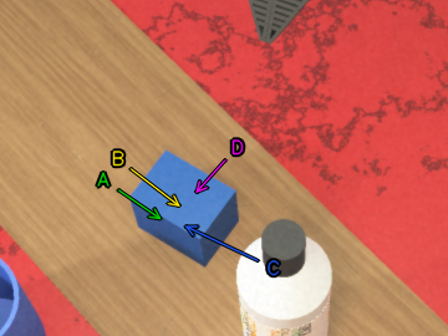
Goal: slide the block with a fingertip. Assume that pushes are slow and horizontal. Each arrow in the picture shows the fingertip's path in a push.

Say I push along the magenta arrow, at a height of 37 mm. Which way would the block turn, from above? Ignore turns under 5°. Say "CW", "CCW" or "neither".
neither
